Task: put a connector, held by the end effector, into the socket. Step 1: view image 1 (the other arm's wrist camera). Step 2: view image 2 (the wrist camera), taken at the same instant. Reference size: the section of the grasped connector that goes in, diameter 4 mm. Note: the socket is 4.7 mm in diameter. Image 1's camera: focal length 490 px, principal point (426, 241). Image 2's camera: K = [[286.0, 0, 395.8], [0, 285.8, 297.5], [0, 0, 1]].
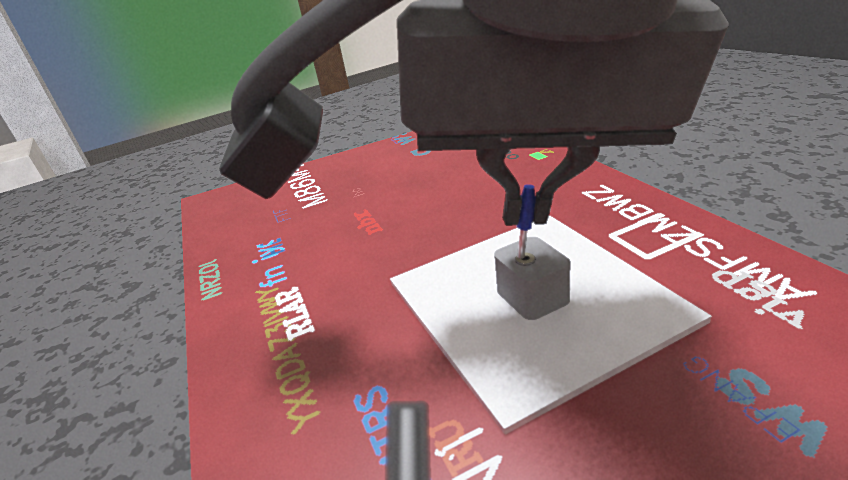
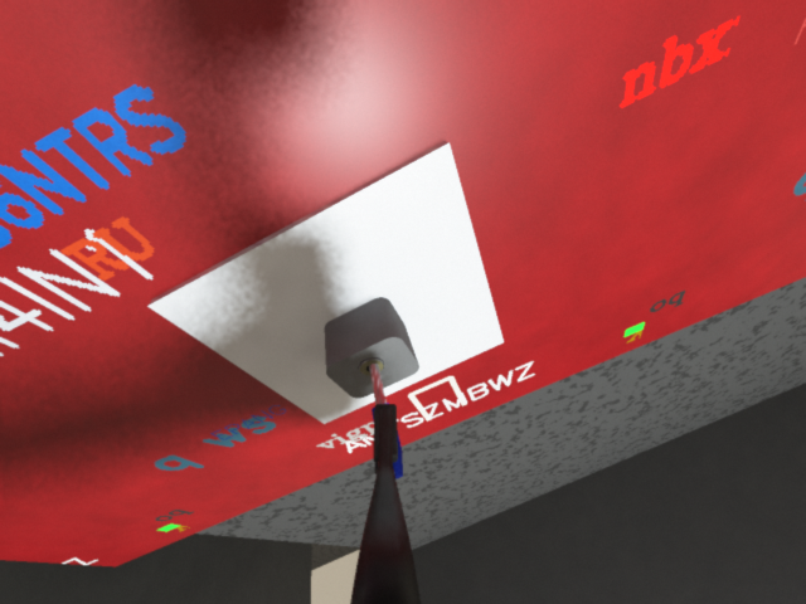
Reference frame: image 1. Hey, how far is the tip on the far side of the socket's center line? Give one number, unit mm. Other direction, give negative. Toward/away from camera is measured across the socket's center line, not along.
0.4

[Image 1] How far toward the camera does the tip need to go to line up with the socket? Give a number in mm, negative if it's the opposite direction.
0.4

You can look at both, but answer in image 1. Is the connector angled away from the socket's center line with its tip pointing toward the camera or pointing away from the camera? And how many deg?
2° toward

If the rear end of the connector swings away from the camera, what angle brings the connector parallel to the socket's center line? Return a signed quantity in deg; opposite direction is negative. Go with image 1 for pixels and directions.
-2

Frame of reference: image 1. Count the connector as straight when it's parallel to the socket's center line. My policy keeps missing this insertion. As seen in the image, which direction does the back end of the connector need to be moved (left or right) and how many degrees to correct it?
Left, 8 degrees

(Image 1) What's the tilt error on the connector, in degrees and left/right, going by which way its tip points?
8° left

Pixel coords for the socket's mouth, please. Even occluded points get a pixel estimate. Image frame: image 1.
(525, 257)

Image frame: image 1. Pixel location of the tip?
(520, 257)

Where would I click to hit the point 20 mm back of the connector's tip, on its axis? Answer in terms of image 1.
(524, 223)

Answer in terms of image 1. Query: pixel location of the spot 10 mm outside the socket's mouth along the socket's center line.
(524, 241)

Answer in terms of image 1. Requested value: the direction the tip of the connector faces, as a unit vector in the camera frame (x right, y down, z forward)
[0.00, 0.85, 0.53]

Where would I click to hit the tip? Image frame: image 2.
(373, 364)

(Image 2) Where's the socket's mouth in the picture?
(371, 367)

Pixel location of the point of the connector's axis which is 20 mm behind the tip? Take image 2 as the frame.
(383, 413)

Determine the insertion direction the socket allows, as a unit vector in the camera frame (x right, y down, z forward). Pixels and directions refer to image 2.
[-0.22, -0.61, 0.76]

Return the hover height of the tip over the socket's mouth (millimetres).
0.3

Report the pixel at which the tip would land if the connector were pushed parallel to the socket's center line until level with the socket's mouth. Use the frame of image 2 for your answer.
(373, 364)

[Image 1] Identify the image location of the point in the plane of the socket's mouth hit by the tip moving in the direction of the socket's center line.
(520, 257)
